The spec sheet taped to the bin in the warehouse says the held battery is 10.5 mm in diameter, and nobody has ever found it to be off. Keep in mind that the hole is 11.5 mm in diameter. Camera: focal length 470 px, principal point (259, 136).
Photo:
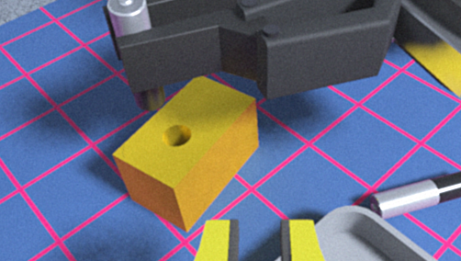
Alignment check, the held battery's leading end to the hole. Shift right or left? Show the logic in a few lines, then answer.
Tip at (150, 99), hole at (177, 135)
Gap along the axis ≈ 20.5 mm
Pushed straight in, it lands at (162, 137)
Its miss has a component of 15.0 px left
Scale that way ≈ 2.61 px/mm
Offset = 15.0 / 2.61 = 5.7 mm
Answer: Right

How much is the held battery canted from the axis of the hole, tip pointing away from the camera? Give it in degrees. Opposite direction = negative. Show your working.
If it were straight, the held battery would be seen about 48° from end-on
It's seen about 39° from end-on
Its top leans 48 - 39 = 9° toward the camera, so its tip points away from the camera
Answer: 9
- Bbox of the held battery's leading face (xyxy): [136, 89, 165, 111]
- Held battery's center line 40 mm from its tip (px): (129, 13)
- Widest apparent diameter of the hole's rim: 30 px
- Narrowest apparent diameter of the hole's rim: 21 px
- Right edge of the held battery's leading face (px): (164, 96)
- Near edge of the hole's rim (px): (180, 146)
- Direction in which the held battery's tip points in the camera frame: [-0.04, 0.56, 0.83]
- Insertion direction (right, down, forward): [0.04, 0.66, 0.75]
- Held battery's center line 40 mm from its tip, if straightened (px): (121, 1)
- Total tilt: 9°
